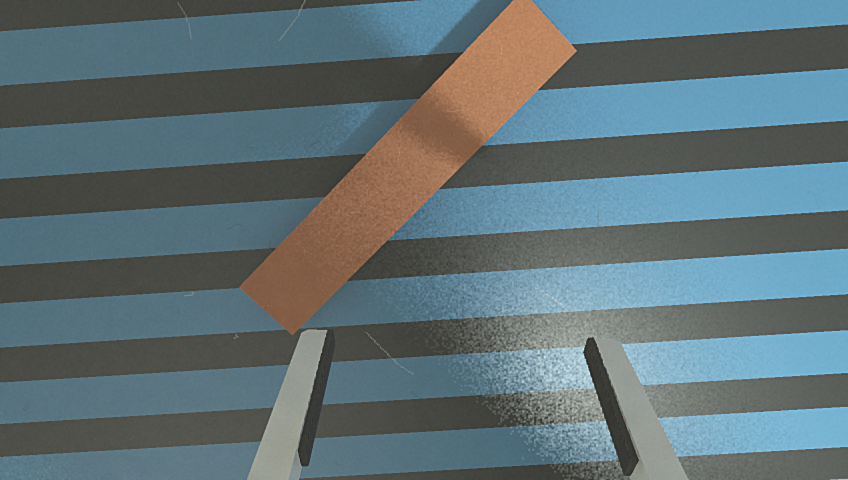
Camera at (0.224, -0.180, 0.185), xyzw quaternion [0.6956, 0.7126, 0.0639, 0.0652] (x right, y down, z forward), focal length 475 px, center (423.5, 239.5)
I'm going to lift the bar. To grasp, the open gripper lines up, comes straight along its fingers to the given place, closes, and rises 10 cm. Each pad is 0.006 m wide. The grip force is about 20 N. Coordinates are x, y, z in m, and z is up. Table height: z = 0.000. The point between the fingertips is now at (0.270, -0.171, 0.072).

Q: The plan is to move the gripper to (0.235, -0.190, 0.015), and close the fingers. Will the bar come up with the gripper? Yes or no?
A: No

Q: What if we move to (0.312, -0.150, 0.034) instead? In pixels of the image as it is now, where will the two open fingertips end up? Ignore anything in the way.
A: (417, 411) and (599, 416)

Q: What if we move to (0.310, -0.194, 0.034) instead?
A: (288, 401) and (471, 407)
